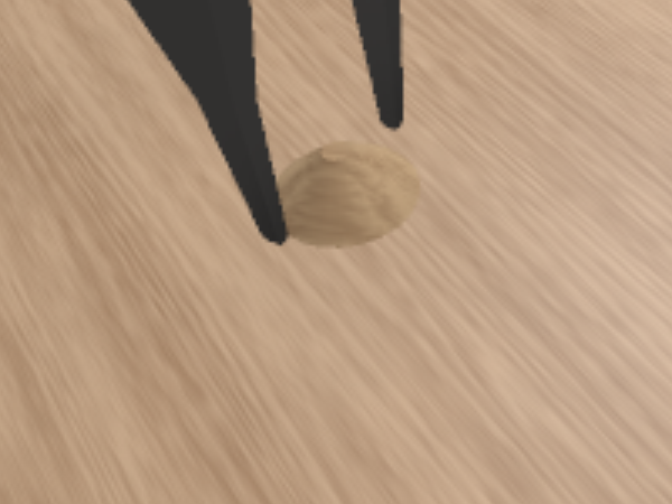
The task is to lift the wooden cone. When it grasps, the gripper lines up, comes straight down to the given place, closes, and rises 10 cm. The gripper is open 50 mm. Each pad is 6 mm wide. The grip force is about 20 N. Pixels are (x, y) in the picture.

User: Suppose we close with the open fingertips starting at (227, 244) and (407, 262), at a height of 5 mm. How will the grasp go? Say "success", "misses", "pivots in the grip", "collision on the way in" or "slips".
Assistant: misses
